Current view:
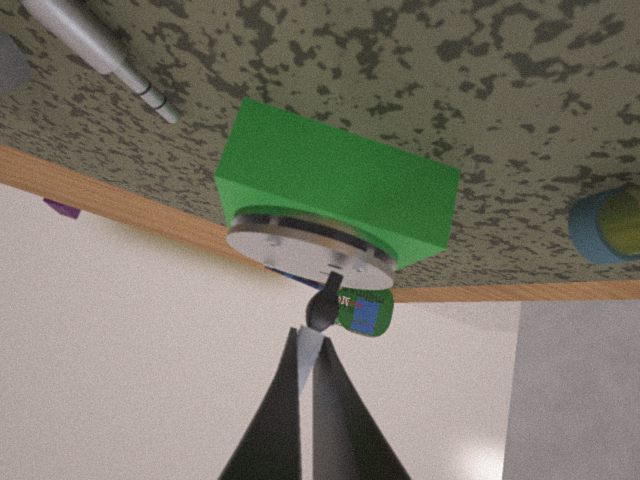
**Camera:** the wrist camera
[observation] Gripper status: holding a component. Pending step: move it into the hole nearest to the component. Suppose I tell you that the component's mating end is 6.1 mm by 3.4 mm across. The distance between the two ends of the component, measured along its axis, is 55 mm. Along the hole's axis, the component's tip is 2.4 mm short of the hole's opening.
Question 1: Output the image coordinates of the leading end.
(337, 273)
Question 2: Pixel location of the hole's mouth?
(335, 266)
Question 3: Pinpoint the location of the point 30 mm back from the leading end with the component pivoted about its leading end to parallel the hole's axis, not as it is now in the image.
(318, 346)
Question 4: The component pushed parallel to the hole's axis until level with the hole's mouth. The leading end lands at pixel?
(338, 268)
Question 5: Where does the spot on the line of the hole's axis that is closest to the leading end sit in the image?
(333, 272)
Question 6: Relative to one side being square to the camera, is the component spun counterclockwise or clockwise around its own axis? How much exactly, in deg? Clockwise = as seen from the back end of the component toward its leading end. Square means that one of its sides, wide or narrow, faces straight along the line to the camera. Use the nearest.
Hard to tell from this view: somewhere between 32.0 deg clockwise and 0.0 deg. A closer look or another angle would help.
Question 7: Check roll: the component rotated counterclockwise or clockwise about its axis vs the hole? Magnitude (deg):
Hard to tell from this view: probably between 23.0 deg clockwise and 9.0 deg counterclockwise. A closer look or another angle would help.
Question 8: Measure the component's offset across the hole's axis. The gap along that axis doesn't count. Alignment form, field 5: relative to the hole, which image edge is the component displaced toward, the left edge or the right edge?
Right edge
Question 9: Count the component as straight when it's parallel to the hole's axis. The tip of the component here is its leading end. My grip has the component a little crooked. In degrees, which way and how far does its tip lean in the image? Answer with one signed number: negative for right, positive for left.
-8.4°
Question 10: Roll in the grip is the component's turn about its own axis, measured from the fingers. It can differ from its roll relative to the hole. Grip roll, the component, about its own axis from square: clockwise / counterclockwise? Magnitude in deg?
Unclear from this view: probably between 11.0 deg clockwise and 22.0 deg counterclockwise. A closer look or another angle would help.
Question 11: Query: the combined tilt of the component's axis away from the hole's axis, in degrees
8.5 deg
